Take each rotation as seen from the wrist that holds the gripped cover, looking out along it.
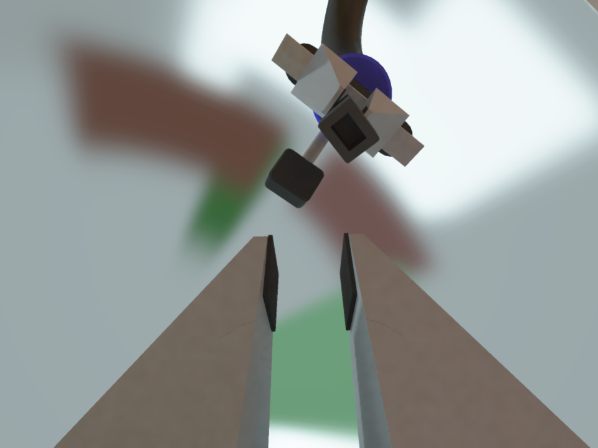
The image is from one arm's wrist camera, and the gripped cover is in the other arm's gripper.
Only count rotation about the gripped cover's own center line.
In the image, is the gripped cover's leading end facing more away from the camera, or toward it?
Toward
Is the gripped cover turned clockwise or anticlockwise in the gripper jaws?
Anticlockwise
